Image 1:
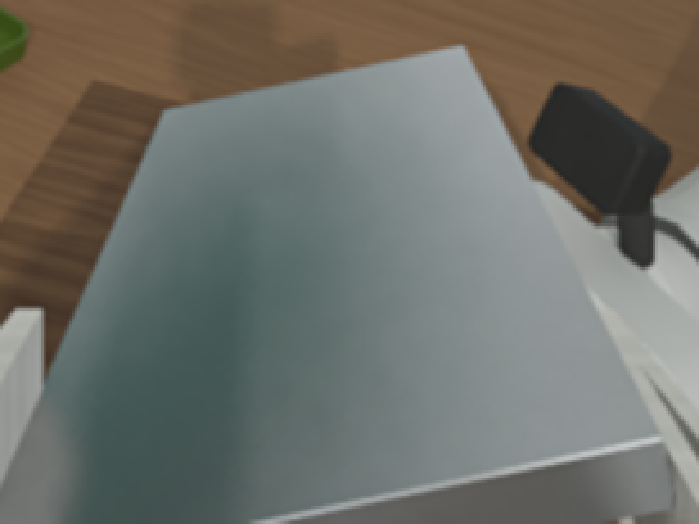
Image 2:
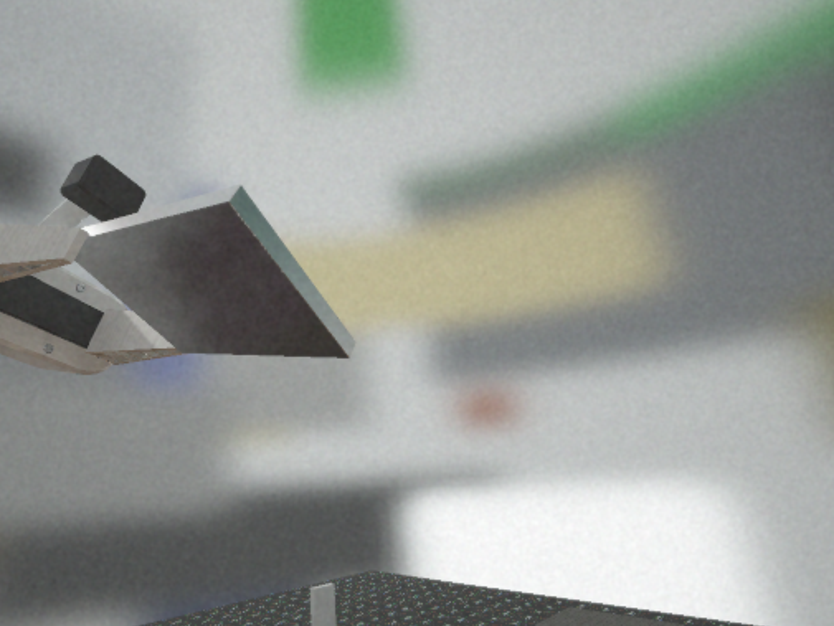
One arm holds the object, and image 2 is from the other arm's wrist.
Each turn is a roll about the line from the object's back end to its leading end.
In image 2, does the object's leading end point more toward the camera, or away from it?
toward
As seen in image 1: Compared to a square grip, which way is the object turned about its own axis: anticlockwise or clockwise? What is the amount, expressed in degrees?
12.5° anticlockwise
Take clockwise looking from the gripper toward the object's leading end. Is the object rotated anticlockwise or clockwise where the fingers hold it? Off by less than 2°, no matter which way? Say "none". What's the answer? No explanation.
anticlockwise
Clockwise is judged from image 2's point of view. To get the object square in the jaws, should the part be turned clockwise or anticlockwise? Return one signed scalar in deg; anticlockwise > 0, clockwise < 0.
12.5
